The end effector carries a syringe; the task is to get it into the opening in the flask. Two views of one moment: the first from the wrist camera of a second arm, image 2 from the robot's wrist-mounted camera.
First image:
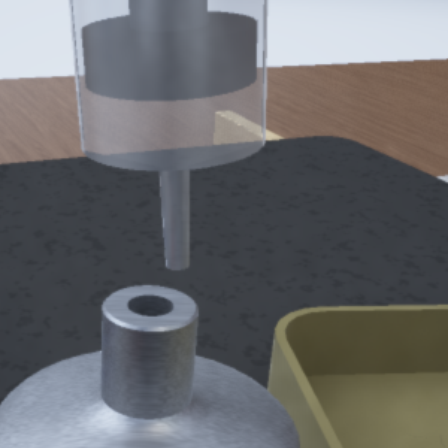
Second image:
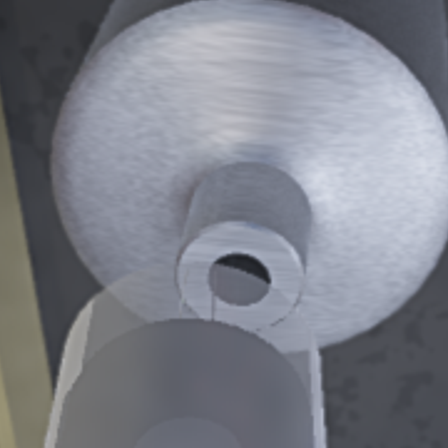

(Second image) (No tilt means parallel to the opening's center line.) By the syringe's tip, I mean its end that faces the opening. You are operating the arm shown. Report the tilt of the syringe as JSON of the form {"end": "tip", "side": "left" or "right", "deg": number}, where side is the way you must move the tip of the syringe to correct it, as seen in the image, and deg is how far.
{"end": "tip", "side": "right", "deg": 5}

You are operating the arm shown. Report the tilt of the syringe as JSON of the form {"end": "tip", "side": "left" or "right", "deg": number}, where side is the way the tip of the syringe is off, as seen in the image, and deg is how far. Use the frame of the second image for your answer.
{"end": "tip", "side": "left", "deg": 5}
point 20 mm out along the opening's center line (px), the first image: (156, 165)

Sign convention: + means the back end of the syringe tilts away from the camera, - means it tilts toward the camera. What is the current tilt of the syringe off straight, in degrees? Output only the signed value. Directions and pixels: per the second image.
-2

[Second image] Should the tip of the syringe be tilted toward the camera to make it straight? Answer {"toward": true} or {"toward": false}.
{"toward": true}
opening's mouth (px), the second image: (239, 279)
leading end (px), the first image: (177, 265)

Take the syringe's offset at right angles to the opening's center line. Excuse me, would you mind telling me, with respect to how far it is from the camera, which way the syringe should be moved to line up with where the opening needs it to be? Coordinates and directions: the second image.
Farther from the camera

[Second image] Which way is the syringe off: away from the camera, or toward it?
toward
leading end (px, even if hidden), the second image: (199, 276)
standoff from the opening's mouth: 8.5 mm
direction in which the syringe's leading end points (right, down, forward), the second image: [-0.18, -0.52, 0.83]
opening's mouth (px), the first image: (150, 305)
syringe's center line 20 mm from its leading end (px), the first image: (171, 109)
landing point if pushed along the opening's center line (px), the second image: (210, 234)
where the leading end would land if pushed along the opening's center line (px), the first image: (173, 323)

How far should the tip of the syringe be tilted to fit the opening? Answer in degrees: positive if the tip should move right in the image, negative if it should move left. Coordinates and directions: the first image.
-5°

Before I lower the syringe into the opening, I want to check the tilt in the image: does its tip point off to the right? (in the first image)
Yes
